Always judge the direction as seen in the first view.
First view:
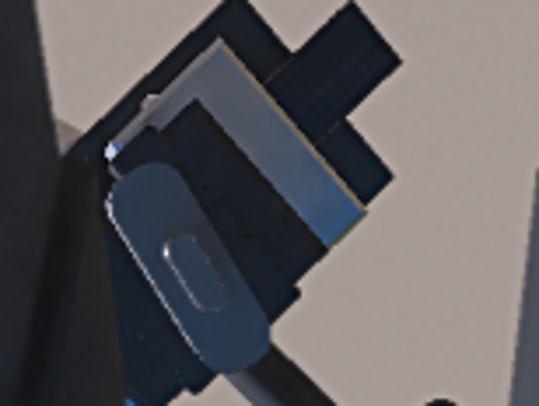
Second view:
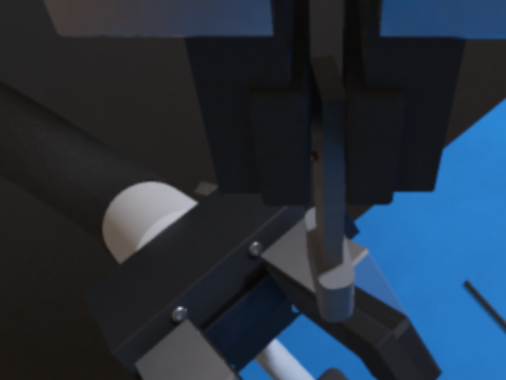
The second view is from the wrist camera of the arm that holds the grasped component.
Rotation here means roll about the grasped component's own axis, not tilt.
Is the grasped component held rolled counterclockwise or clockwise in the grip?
Clockwise

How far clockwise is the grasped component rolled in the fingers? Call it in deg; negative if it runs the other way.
11.5

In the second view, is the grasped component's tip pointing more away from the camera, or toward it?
Away
